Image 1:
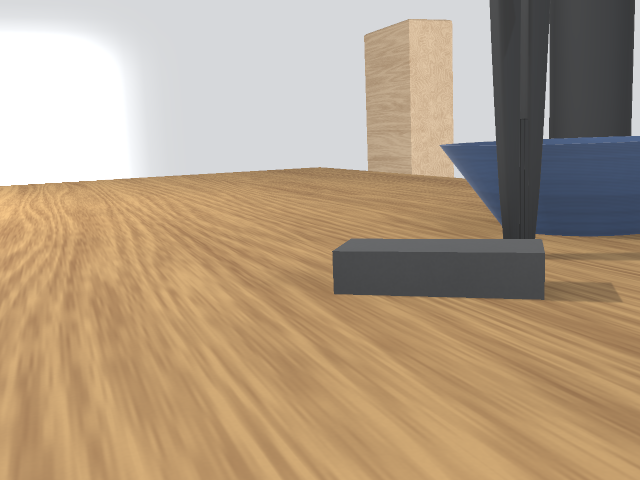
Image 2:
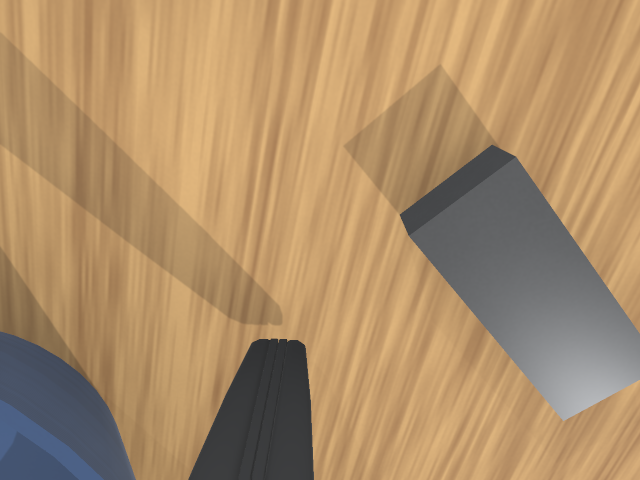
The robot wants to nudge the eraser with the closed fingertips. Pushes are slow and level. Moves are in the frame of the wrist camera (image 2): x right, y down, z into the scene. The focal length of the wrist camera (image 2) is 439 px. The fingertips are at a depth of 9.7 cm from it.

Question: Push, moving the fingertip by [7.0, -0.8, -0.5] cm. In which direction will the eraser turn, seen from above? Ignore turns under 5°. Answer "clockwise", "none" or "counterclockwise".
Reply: counterclockwise
